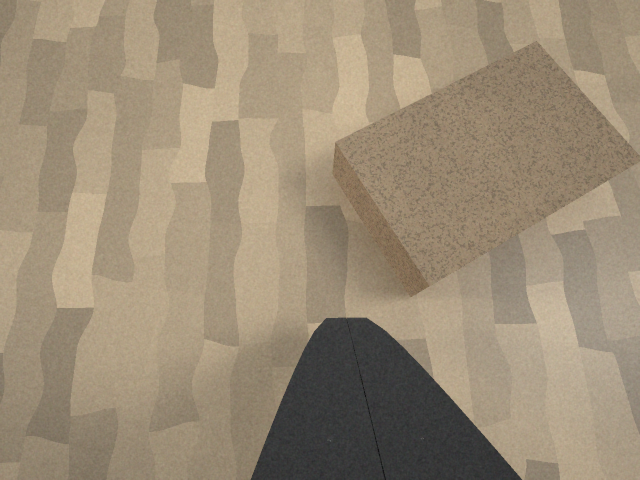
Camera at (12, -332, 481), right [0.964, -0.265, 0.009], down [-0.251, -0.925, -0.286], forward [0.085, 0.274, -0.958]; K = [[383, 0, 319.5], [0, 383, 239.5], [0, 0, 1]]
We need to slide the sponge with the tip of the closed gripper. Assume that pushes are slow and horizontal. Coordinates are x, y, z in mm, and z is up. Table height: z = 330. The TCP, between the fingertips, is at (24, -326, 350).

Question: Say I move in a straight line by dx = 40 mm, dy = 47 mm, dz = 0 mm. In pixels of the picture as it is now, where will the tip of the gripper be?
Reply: (411, 173)

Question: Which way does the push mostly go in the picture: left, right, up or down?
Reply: up

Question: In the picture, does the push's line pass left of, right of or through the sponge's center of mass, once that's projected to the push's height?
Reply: Left of it

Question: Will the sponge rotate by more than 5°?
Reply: Yes

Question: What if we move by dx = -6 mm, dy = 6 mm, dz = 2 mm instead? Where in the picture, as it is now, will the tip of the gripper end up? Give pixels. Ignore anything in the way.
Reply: (324, 311)

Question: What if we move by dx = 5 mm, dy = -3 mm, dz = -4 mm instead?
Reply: (361, 330)
